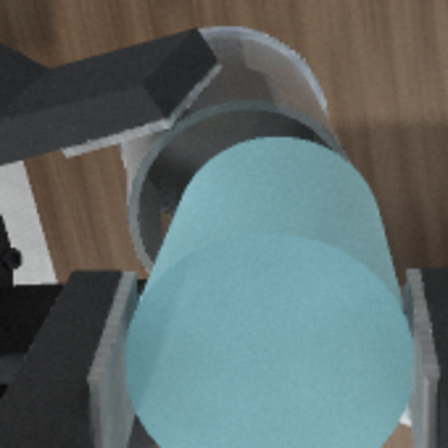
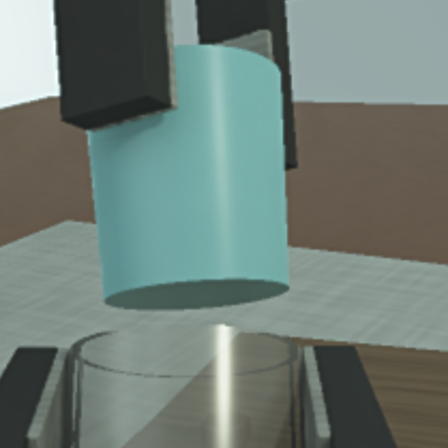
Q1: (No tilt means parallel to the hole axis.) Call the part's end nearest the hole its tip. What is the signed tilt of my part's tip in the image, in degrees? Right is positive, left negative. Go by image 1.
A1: 8.7°

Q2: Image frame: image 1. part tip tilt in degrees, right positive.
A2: 8.7

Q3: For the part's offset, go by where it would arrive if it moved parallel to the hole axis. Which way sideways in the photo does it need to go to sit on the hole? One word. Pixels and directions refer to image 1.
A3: left

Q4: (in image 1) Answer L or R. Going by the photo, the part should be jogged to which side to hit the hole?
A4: L

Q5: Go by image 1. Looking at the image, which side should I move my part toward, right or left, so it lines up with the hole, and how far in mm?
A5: Left, 3.6 mm
